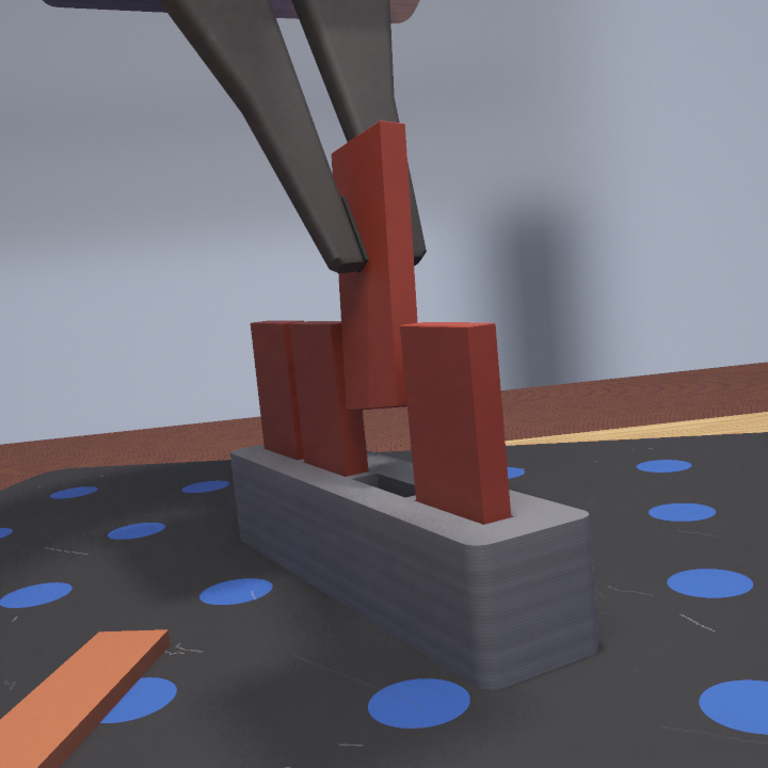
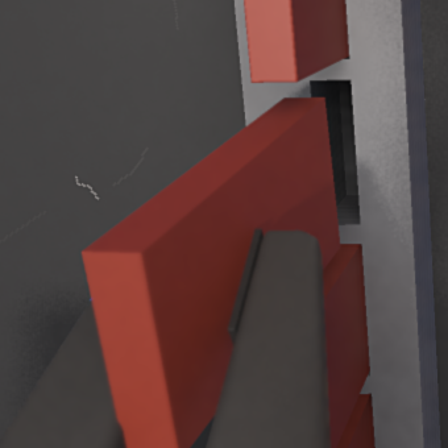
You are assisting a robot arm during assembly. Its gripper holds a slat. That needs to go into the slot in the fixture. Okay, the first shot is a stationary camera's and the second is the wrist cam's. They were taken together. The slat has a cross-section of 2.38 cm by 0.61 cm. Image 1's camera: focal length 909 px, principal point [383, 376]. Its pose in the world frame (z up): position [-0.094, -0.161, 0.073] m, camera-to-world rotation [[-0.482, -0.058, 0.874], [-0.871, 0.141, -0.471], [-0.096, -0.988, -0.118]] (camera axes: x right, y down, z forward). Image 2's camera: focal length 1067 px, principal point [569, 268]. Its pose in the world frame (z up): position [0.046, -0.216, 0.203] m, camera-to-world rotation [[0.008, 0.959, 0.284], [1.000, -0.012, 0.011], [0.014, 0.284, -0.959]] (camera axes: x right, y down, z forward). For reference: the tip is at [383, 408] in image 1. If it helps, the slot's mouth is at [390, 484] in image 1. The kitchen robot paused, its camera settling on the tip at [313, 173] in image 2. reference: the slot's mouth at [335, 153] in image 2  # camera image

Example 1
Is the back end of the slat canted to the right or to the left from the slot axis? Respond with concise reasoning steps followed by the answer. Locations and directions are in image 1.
Tip at [383, 408]
50 mm back along its center line: [369, 180]
If it were straight, that would be at [360, 174]
The difference has a component of 8.3 px to the right
At about 4.65 px/mm, that's 8.3 / 4.65 = 1.8 mm
Its back end leans asin(1.8 / 50) = 2° that way, so its tip points to the left
Answer: right

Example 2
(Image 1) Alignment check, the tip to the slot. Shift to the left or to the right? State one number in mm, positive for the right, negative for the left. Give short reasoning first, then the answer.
Tip at [383, 408], slot at [390, 484]
Gap along the axis ≈ 17.1 mm
Pushed straight in, it lands at [390, 484]
Its miss has a component of 0.0 px to the left
Scale that way ≈ 4.56 px/mm
Offset = 0.0 / 4.56 = 0.0 mm
Answer: 0.0

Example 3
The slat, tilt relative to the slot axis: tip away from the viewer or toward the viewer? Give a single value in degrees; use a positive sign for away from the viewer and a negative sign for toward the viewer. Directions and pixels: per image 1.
-9

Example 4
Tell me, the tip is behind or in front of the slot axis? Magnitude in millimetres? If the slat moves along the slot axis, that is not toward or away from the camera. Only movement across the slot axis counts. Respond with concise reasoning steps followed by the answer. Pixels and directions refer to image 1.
Image 1: tip at [383, 408], slot at [390, 484]
Image 2: tip at [313, 173], slot at [335, 153]
Let g be the gap along the axis, d the offset away from image 1's camera, and s the offset to the right in image 1
s ≈ 0.0 mm
In image 1 it looks 16.6 mm out along the axis: 0.97 g + 0.24 d = 16.6
In image 2 it looks 4.5 mm out along the axis: 0.27 g + 0.9 d + 0.34 s = 4.5
Solving: g = 17.1 mm, d = -0.1 mm
Answer: in front, 0.1 mm
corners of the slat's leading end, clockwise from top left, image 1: [346, 410], [397, 406], [423, 405], [370, 409]
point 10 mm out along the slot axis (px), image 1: [386, 440]
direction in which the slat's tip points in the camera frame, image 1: [0.06, 1.00, -0.04]
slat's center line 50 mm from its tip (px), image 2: [172, 320]
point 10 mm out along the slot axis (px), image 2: [323, 165]
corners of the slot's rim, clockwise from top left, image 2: [309, 80], [351, 79], [360, 224], [320, 225]
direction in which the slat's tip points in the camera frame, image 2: [0.09, -0.40, 0.91]
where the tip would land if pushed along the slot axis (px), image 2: [335, 153]

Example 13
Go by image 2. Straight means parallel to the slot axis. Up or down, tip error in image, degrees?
Up 7°

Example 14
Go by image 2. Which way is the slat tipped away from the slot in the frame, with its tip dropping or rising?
rising

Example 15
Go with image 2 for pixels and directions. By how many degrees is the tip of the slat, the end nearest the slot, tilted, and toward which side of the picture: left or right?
6° to the right
